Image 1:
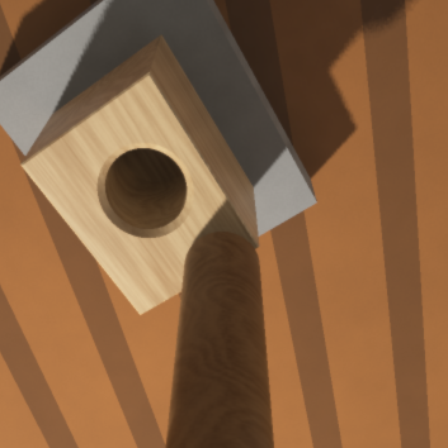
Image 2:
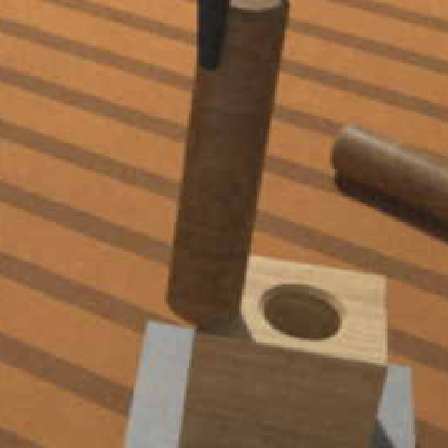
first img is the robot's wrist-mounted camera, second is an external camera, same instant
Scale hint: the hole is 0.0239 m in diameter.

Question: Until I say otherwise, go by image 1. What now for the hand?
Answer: Move the grasped object 0.0246 m left and 0.0197 m towards the camera. Then push it straight in.
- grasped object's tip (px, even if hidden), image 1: [222, 264]
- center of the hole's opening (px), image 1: [145, 192]
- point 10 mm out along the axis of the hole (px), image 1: [142, 205]
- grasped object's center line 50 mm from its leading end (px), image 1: [221, 353]
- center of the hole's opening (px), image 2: [303, 311]
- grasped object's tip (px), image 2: [202, 307]
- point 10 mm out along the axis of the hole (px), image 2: [308, 286]
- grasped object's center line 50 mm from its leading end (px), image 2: [221, 175]
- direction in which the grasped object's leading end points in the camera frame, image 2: [0.00, 0.87, 0.50]
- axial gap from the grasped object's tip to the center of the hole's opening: 0.0002 m
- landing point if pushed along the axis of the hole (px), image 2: [202, 307]
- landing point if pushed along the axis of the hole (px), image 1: [222, 264]
